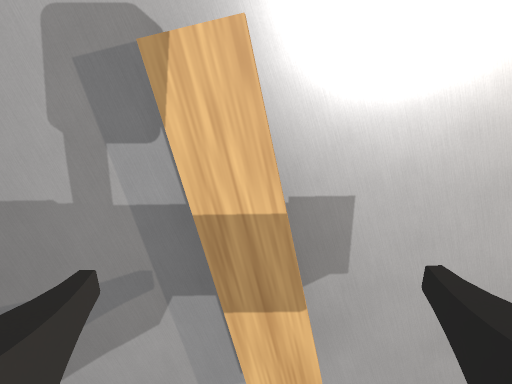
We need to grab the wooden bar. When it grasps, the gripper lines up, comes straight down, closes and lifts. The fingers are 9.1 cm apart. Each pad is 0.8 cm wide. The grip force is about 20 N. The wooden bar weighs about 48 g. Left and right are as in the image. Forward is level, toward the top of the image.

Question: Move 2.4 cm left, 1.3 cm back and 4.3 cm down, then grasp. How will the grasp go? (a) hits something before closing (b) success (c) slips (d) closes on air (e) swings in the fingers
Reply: b

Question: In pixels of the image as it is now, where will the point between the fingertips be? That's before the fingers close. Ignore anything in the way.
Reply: [199, 239]

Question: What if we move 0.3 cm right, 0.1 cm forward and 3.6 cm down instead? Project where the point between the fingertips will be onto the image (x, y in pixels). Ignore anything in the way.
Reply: [266, 215]

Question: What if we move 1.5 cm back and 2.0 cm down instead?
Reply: [259, 280]
